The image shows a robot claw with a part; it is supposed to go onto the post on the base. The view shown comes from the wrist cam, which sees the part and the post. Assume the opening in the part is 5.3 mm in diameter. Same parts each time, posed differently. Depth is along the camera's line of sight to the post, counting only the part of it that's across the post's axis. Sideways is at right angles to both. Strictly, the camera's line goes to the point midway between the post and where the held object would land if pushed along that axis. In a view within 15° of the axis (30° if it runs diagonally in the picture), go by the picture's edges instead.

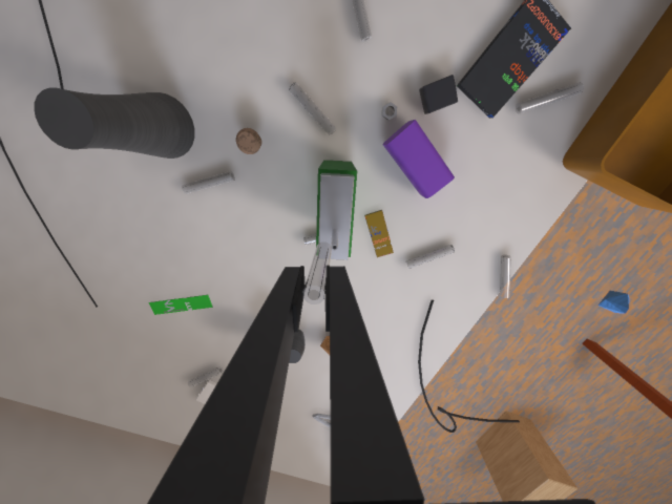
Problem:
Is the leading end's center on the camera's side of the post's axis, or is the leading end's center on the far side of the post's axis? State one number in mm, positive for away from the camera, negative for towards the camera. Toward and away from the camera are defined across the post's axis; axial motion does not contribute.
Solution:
0.6
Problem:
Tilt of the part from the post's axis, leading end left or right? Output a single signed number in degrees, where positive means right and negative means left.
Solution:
2

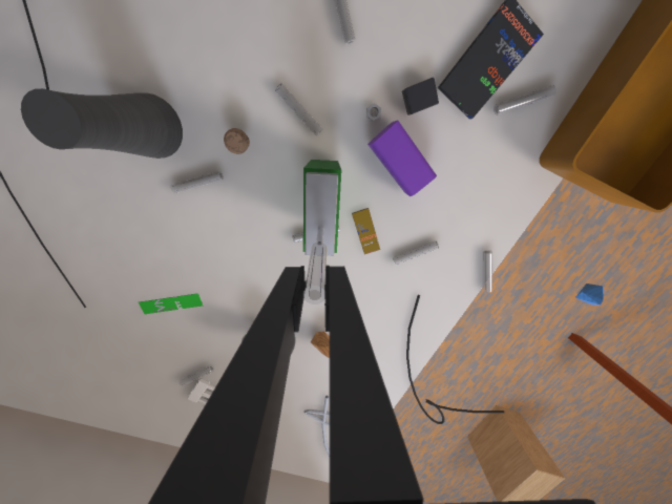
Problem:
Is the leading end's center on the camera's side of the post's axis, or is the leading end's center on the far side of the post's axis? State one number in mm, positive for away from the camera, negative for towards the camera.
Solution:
0.0
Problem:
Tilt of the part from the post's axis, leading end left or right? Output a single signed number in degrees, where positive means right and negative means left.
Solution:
0

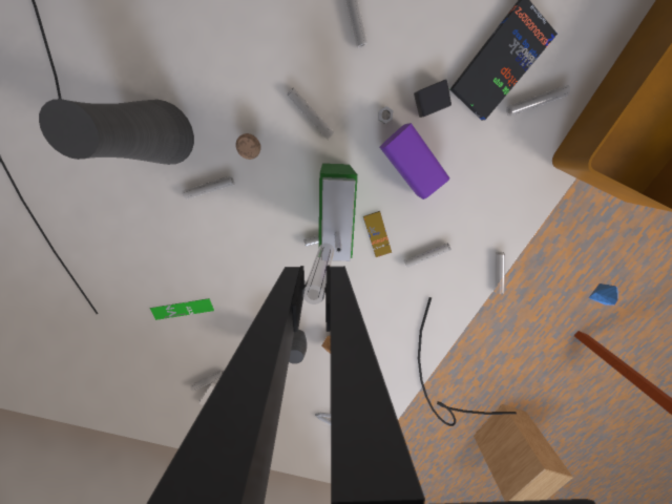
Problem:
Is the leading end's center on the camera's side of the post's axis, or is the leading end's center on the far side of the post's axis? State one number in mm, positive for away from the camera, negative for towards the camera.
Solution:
-2.7
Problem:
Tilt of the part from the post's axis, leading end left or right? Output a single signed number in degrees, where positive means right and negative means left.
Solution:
6

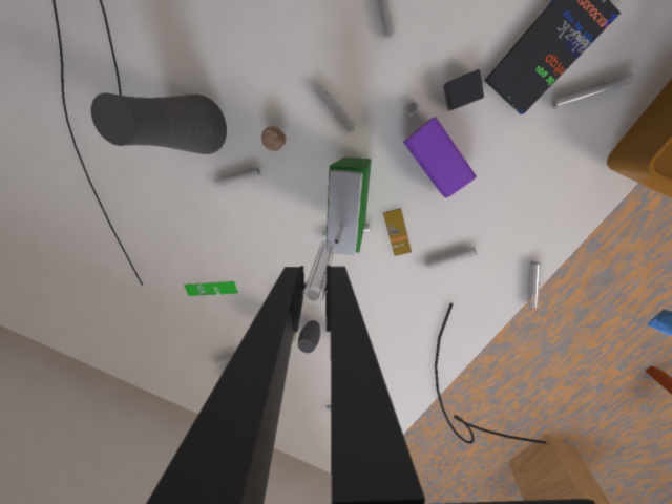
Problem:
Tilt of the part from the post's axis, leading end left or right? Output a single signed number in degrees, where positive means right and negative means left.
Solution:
-4

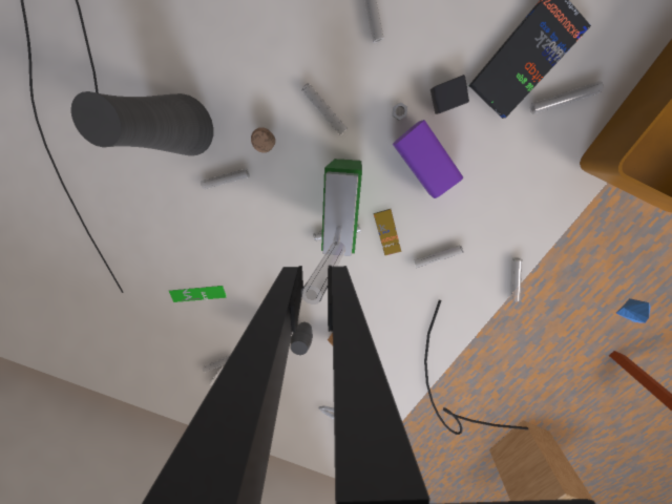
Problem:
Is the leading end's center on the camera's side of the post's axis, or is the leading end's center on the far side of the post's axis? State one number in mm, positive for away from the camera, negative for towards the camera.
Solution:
-1.4
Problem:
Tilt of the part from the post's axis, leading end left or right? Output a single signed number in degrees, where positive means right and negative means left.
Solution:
8

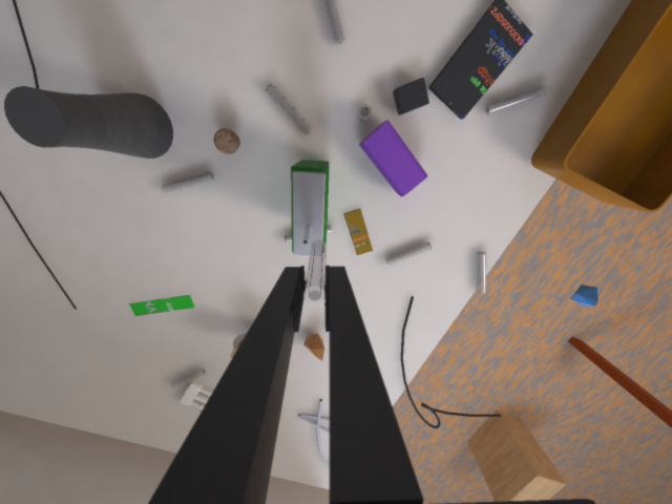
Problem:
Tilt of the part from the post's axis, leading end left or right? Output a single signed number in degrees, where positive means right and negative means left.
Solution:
-1

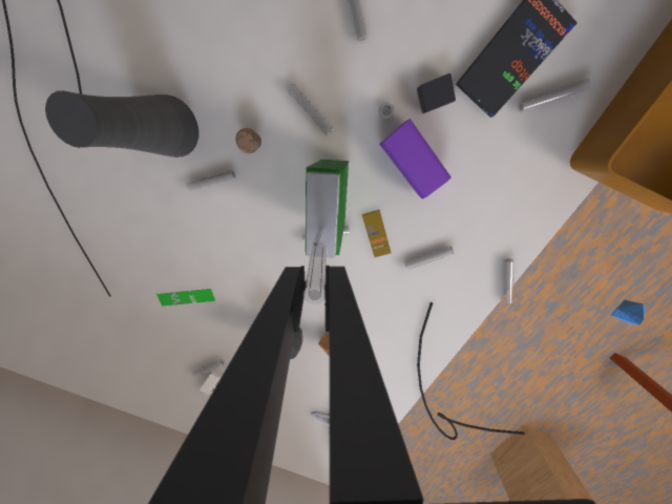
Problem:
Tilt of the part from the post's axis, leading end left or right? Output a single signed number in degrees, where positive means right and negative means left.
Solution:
-6

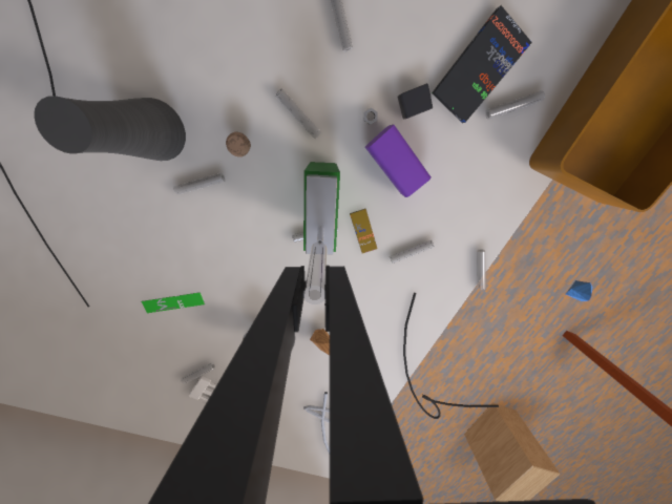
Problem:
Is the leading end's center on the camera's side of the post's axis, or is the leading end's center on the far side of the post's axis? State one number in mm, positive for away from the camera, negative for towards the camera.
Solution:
-2.9
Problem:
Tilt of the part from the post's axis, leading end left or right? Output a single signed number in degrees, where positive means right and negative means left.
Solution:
1
